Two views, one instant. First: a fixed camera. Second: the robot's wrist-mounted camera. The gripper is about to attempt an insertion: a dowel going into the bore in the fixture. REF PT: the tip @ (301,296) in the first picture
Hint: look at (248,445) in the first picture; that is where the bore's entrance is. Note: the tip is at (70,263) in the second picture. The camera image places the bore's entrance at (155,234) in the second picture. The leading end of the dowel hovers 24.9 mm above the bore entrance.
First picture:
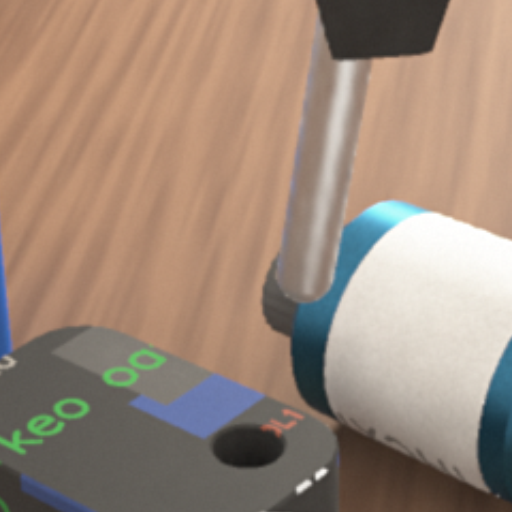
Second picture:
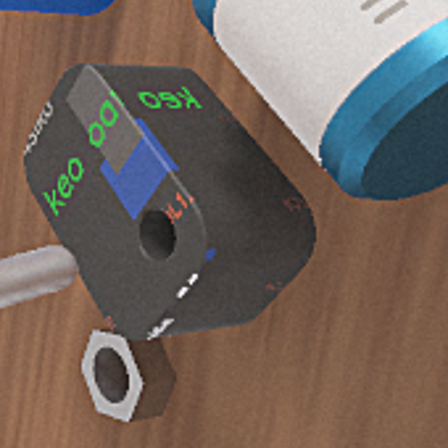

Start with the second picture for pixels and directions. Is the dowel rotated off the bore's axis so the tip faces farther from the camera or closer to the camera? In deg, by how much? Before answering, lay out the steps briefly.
Tip at (70,263)
10 mm back along its center line: (25,276)
If it were straight, that would be at (20,267)
The difference has a component of 3.5 px closer to the camera
At about 3.42 px/mm, that's 3.5 / 3.42 = 1.0 mm
Its tail end leans asin(1.0 / 10) = 6° that way, so its tip points farther from the camera
Answer: 6° farther

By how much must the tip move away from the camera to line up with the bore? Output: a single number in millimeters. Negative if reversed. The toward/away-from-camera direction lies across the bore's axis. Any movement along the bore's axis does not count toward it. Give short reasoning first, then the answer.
The second picture: tip at (70,263), bore at (155,234)
The first picture: tip at (301,296), bore at (248,445)
Let g be the gap along the axis, d the offset away from the second picture's camera, and s the offset downward in the second picture
s ≈ 3.7 mm
In the second picture it looks 14.1 mm out along the axis: 0.74 g + 0.67 d - 0.01 s = 14.1
In the first picture it looks 7.3 mm across the axis (right is positive): -0.97 d + 0.23 s = 7.3
Solving: g = 25.1 mm, d = -6.6 mm
Answer: 6.6

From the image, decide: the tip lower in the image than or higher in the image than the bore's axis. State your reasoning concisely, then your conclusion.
Tip at (70,263), bore at (155,234)
Gap along the axis ≈ 24.9 mm
Pushed straight in, it lands at (183,253)
Its miss has a component of 20.6 px down in the image
Scale that way ≈ 5.52 px/mm
Offset = 20.6 / 5.52 = 3.7 mm
Answer: lower

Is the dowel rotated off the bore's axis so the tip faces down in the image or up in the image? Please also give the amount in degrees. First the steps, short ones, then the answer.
Tip at (70,263)
10 mm back along its center line: (25,276)
If it were straight, that would be at (20,267)
The difference has a component of 9.3 px down in the image
At about 6.29 px/mm, that's 9.3 / 6.29 = 1.5 mm
Its tail end leans asin(1.5 / 10) = 9° that way, so its tip points up in the image
Answer: 9° up
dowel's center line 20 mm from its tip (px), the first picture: (322,168)
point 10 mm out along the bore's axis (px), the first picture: (246,384)
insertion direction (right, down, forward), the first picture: [0.09, 0.84, 0.54]
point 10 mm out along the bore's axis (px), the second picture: (113,237)
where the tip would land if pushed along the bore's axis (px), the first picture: (302,453)
